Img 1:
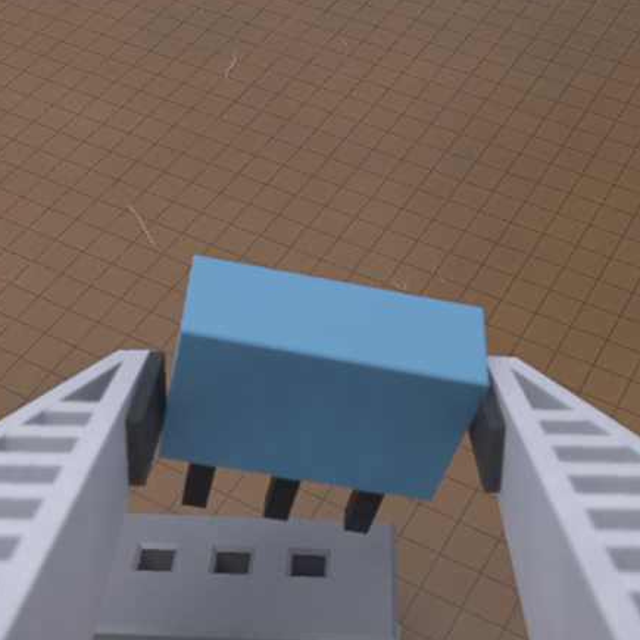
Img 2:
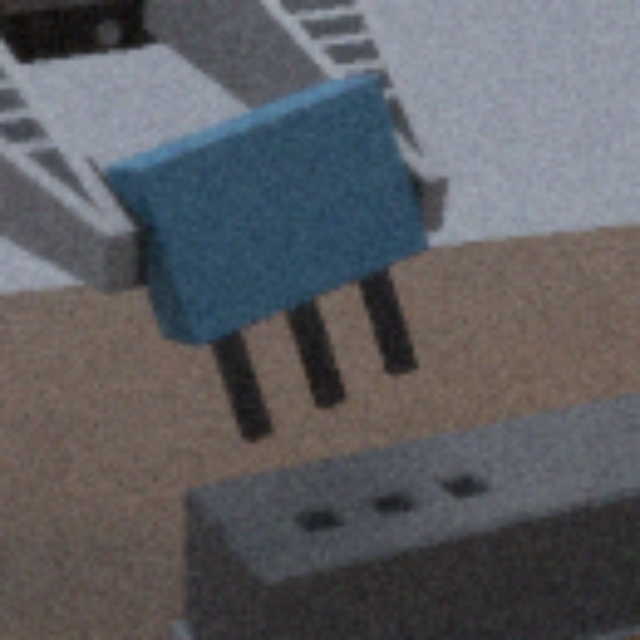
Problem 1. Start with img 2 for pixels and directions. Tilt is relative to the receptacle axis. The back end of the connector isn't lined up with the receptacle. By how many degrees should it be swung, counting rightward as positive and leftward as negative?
+19.1°
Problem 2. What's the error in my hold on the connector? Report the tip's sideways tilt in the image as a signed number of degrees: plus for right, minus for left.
19.1°
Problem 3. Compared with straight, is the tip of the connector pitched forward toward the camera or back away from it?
The tip is pitched forward toward the camera.
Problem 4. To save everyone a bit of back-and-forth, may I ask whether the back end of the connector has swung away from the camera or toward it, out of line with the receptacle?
Away
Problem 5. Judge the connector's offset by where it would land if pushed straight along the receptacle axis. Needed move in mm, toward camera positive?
1.4 mm
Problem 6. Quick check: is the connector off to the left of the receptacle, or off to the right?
It's off to the left.
